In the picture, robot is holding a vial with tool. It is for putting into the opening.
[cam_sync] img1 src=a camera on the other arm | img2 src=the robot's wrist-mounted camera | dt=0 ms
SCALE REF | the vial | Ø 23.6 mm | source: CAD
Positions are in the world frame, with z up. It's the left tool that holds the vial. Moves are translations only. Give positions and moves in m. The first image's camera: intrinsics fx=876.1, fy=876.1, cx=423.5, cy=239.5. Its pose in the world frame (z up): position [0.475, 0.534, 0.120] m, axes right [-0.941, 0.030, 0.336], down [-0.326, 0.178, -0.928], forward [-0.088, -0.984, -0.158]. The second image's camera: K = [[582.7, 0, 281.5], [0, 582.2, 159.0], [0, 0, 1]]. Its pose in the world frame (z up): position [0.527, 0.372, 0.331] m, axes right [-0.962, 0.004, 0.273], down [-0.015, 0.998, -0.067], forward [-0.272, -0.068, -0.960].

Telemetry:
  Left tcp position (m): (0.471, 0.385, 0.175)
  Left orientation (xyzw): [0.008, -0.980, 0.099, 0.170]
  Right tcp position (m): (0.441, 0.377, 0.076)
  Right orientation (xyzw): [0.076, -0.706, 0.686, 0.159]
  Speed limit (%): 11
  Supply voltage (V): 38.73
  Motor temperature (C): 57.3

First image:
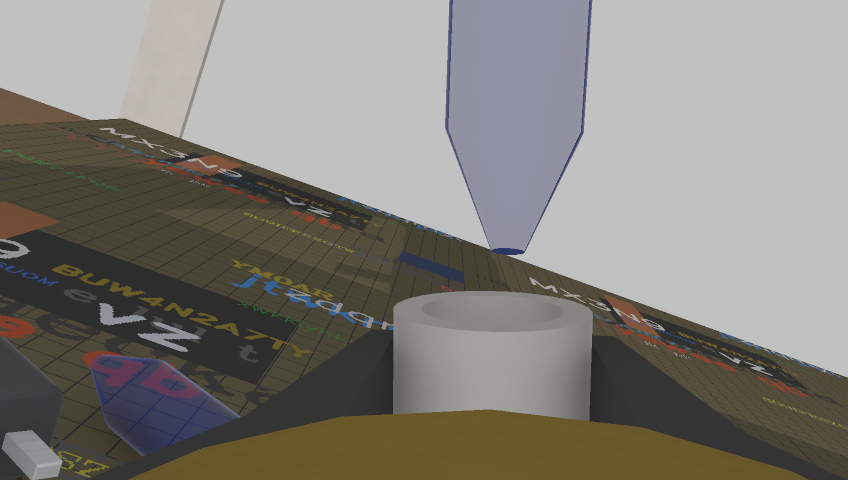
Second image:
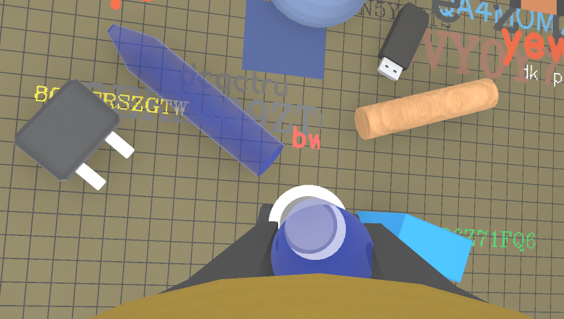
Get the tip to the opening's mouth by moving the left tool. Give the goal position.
(0.470, 0.385, 0.164)
